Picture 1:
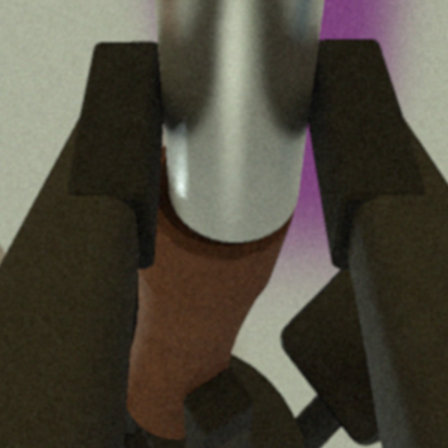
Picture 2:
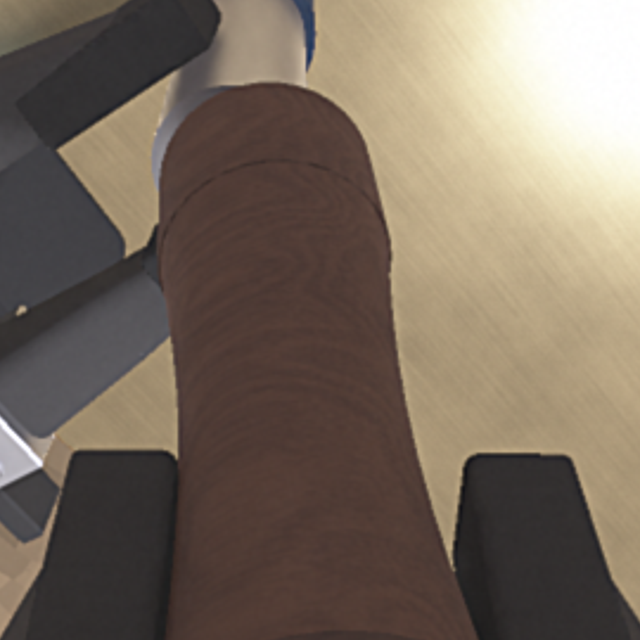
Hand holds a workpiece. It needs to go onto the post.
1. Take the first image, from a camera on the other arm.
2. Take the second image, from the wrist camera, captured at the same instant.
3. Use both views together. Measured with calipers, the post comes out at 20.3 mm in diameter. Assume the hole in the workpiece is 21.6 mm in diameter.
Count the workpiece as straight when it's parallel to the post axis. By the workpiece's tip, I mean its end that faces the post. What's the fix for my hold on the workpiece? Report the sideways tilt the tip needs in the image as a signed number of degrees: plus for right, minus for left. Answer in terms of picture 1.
-8°

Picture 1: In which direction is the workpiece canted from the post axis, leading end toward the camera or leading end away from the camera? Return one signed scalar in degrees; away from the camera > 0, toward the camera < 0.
1

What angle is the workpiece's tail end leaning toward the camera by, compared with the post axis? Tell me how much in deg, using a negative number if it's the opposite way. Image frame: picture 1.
1

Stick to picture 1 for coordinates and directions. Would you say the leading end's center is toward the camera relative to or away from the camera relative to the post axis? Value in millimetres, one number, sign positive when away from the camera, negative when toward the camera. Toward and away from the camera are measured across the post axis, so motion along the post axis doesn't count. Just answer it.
4

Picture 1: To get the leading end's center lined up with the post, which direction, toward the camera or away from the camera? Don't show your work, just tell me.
toward
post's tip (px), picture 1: [233, 185]
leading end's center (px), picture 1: [218, 190]
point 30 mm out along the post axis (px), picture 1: [231, 281]
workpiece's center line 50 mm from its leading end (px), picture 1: [187, 326]
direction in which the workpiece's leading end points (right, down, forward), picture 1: [0.10, -0.71, -0.70]
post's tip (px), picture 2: [229, 165]
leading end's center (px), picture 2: [265, 183]
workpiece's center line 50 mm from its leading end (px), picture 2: [295, 454]
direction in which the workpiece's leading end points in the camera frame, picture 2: [-0.04, -0.69, 0.72]
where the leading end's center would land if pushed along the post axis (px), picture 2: [266, 162]
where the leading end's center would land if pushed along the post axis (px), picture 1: [218, 164]
